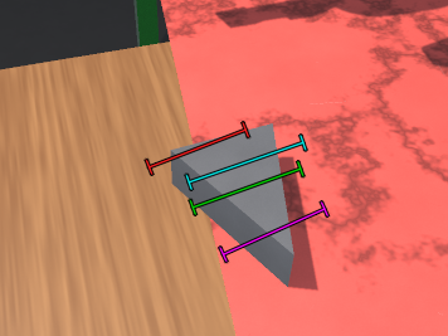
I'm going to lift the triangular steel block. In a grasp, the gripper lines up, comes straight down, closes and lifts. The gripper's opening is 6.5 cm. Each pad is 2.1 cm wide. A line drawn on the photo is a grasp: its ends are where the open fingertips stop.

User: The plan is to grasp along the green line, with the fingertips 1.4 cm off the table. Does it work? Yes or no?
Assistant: Yes
